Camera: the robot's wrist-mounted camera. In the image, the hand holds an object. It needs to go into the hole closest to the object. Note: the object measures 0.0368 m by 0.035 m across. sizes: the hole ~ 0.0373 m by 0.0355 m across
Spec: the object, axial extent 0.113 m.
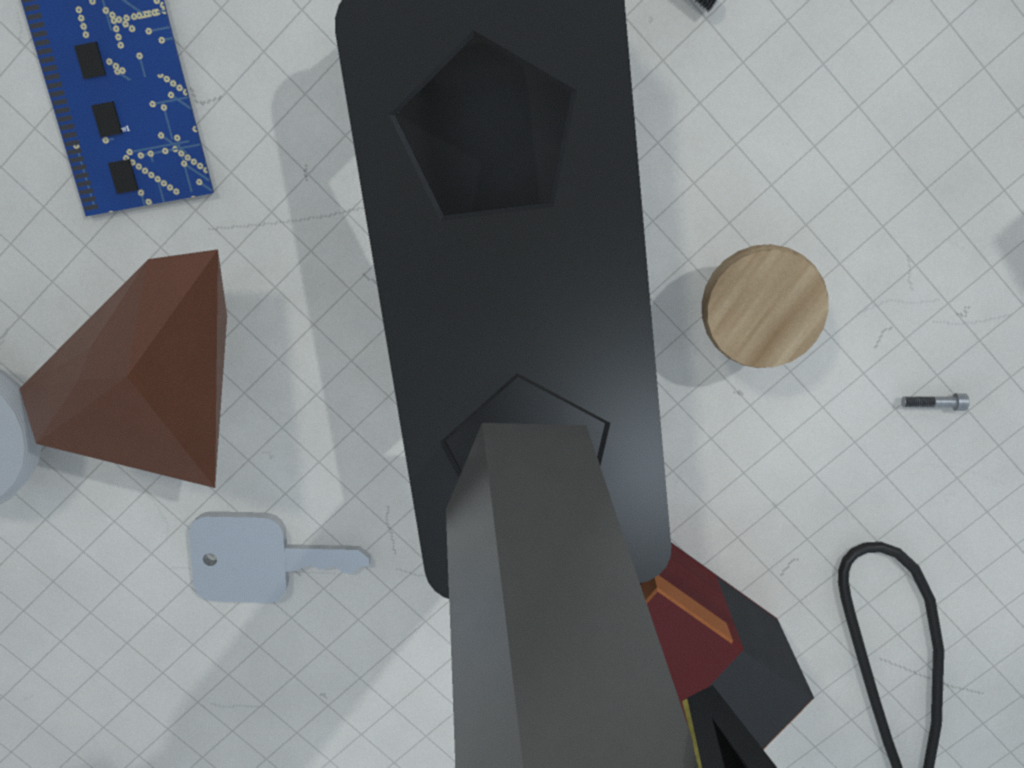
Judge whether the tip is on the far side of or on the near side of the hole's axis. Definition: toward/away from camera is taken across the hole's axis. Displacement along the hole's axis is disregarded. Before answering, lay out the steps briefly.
Tip at (529, 487), hole at (528, 458)
Gap along the axis ≈ 10.3 mm
Pushed straight in, it lands at (529, 469)
Its miss has a component of 11.4 px to the far side
Scale that way ≈ 4.01 px/mm
Offset = 11.4 / 4.01 = 2.8 mm
Final answer: Far side

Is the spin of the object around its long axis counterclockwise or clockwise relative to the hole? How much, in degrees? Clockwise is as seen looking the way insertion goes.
Counterclockwise, 26°

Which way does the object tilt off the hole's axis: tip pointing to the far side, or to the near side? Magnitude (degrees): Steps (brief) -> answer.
If it were straight, the object would be seen about 23° from end-on
It's seen about 30° from end-on
Its back end leans 30 - 23 = 7° to the far side, so its tip points to the near side
Final answer: Near side, 7°

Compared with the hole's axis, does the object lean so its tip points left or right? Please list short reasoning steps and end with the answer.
Tip at (529, 487)
50 mm back along its center line: (556, 626)
If it were straight, that would be at (530, 599)
The difference has a component of 26.2 px right
At about 5.68 px/mm, that's 26.2 / 5.68 = 4.6 mm
Its back end leans asin(4.6 / 50) = 5° that way, so its tip points left
Final answer: Left

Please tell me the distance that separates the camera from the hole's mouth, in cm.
23.2 cm

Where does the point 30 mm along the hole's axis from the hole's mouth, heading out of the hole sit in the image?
(528, 512)

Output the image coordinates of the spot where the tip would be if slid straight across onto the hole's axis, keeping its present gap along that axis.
(528, 475)
